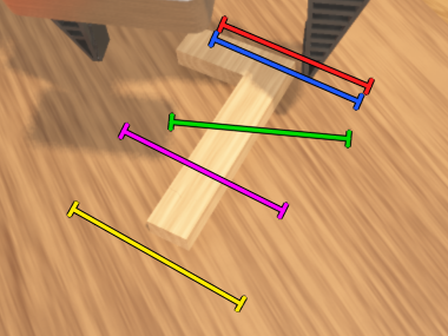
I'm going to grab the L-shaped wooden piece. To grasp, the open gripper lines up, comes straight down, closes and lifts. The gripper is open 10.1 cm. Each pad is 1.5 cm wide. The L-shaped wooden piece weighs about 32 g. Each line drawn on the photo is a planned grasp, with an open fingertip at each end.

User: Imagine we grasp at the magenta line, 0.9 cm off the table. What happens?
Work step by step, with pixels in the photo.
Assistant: Open fingertips: (123, 131) and (283, 210)
Way in: clear.
The fingers overlap it by 0.4 cm from their tips.
Width at the pads: 2.2 cm
Once gripped, the pads press on it head-on.
Weight: about 32 g
Center of mass: (225, 116), 3.9 cm horizontally from the middle of where it's gripped
The pads can hold that.
Answer: It's held firmly, and lifts cleanly.
